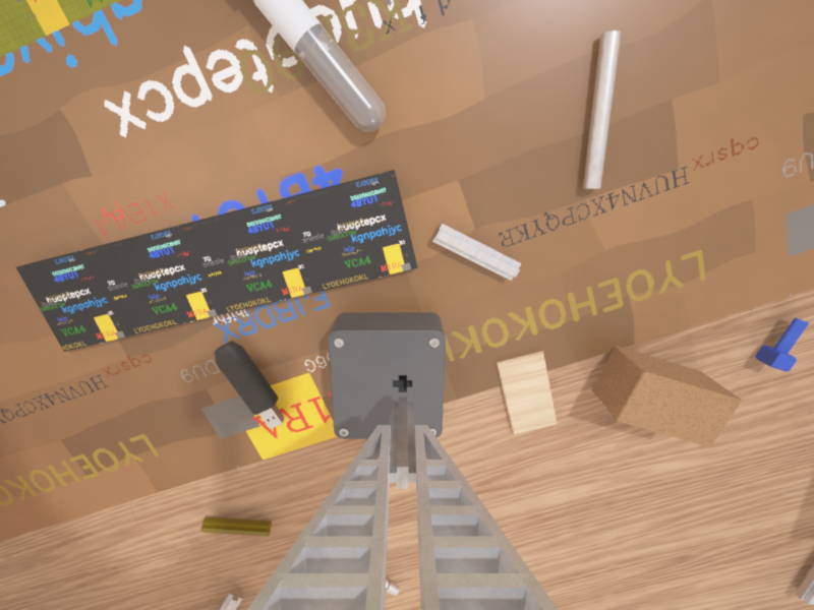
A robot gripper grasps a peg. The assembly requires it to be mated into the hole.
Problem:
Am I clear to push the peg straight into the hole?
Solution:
Yes. It's lined up and straight, so slide it straight in.
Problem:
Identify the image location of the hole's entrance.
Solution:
[402, 384]
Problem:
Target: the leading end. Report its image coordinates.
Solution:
[402, 406]
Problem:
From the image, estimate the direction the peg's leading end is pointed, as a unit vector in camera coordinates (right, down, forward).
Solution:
[0.00, -0.33, 0.94]
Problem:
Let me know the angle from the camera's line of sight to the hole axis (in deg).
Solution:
30°
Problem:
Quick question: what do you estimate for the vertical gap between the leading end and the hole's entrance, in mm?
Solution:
19.1 mm
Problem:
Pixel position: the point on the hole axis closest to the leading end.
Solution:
[402, 406]
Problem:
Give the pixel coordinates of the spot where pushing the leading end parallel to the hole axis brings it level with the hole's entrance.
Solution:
[402, 383]
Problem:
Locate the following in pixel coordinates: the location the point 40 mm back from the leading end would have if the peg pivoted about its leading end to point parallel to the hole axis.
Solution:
[402, 470]
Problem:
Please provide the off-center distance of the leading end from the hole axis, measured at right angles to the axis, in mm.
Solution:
0.1 mm
